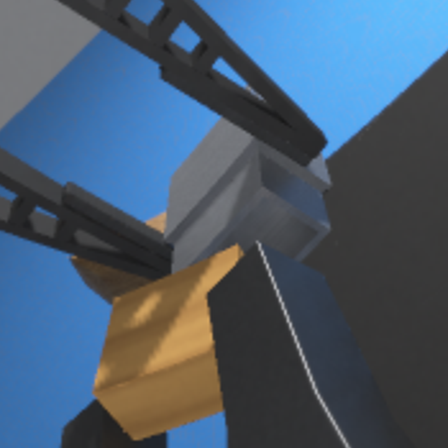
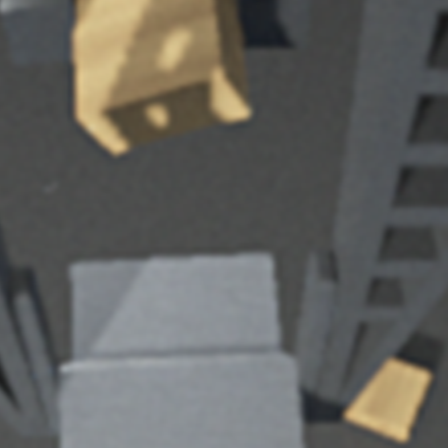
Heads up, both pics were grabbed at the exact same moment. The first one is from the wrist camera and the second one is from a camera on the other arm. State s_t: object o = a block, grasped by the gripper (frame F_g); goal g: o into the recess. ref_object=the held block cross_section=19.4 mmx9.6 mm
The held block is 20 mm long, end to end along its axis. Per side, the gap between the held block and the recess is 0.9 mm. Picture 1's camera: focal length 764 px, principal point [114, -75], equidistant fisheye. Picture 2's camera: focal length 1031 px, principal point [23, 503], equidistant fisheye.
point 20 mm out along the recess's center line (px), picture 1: [254, 336]
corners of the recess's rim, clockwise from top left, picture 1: [263, 196], [318, 232], [236, 315], [181, 283]
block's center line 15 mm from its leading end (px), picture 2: [157, 24]
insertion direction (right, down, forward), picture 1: [0.12, -0.16, 0.98]
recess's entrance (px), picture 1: [249, 259]
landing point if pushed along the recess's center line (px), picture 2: [174, 245]
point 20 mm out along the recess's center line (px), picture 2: [164, 150]
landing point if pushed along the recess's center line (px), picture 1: [195, 228]
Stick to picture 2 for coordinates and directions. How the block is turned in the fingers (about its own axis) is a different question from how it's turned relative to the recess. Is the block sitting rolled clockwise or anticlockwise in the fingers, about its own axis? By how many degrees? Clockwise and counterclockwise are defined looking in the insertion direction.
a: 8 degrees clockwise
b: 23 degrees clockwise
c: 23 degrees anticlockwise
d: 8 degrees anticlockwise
b
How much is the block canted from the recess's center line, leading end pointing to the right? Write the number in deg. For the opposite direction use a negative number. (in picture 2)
0
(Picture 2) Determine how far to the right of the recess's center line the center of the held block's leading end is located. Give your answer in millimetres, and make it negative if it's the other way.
+0.4
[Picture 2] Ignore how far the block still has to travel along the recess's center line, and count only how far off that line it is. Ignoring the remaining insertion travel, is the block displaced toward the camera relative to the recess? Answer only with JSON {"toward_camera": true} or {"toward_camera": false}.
{"toward_camera": true}
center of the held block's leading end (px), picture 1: [192, 296]
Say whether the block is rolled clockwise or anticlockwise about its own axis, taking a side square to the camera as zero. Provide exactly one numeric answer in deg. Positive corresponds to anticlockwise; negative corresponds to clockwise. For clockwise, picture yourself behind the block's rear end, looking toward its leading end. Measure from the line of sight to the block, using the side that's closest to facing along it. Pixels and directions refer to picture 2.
-23
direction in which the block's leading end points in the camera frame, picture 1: [0.13, -0.15, 0.98]
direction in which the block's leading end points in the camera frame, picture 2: [0.00, 0.98, -0.21]
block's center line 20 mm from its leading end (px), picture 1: [184, 393]
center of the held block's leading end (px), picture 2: [165, 116]
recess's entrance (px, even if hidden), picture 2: [173, 283]
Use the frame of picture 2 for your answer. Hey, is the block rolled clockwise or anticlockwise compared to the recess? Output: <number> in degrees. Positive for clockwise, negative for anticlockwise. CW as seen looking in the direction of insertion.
+23
